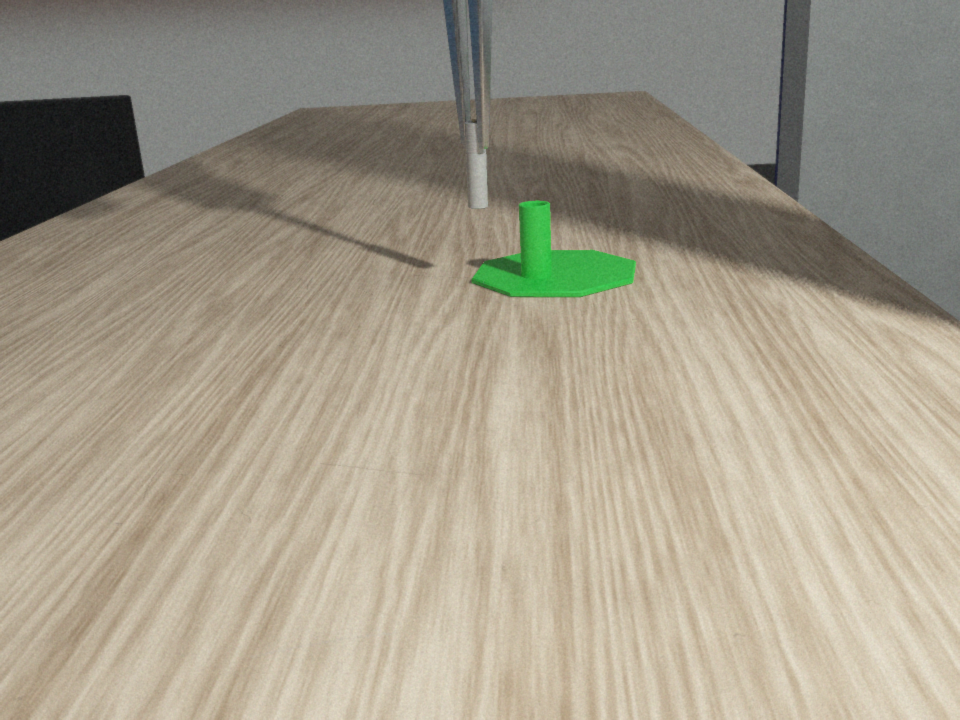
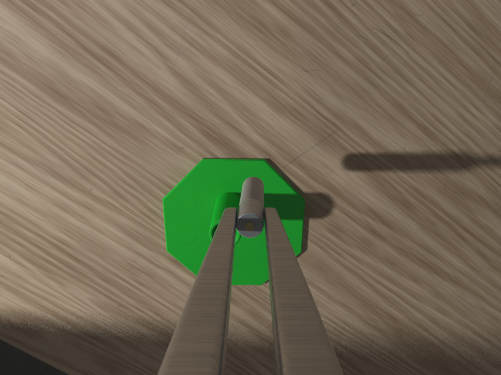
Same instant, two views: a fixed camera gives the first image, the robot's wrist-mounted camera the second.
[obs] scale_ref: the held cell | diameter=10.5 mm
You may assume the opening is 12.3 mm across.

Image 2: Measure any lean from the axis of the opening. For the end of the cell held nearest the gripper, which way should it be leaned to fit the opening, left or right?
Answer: right

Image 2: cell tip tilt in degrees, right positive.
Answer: 2

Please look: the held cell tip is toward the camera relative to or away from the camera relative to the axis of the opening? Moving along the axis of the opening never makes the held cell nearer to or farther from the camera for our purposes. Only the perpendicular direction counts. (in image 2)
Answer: toward
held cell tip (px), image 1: (477, 207)
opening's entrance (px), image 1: (534, 203)
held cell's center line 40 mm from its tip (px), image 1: (475, 129)
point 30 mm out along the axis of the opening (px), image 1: (532, 146)
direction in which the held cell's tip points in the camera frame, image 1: [0.03, 0.92, 0.38]
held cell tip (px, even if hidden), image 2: (253, 186)
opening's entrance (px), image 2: (224, 234)
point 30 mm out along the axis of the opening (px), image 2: (220, 265)
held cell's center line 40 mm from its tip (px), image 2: (250, 221)
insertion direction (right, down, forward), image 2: [0.00, -0.34, 0.94]
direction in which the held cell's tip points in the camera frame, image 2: [0.04, -0.34, 0.94]
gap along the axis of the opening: 0.03 cm
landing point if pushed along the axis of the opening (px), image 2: (253, 186)
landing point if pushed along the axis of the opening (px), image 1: (478, 207)

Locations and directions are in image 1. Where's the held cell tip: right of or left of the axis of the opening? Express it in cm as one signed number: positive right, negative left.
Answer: -2.97
